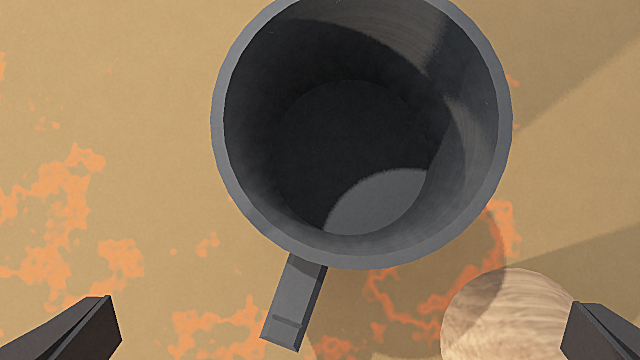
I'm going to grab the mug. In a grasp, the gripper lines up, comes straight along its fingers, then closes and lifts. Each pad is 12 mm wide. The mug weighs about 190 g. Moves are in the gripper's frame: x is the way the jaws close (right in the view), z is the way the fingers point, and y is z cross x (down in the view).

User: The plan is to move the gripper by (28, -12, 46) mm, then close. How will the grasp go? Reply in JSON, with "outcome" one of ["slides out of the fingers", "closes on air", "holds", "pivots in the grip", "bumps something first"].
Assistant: {"outcome": "bumps something first"}

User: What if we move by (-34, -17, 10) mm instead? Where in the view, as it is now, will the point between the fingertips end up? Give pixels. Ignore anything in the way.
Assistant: (176, 221)

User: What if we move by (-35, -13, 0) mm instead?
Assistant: (152, 265)
